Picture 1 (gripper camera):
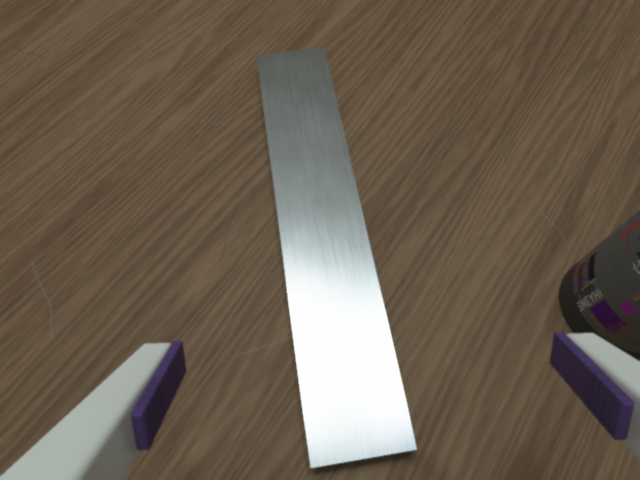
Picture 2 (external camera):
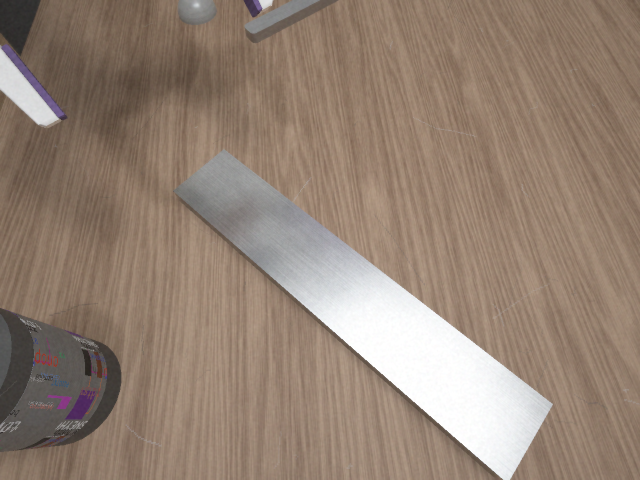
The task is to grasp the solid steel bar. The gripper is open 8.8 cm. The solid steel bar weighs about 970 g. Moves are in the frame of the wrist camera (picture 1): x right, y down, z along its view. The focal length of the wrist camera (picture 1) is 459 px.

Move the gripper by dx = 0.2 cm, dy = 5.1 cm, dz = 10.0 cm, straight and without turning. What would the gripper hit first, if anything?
The table

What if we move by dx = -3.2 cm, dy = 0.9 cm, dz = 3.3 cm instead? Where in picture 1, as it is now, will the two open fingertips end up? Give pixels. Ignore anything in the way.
(115, 358) and (395, 351)

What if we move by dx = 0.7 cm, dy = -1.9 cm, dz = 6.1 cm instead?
(252, 263) and (488, 258)
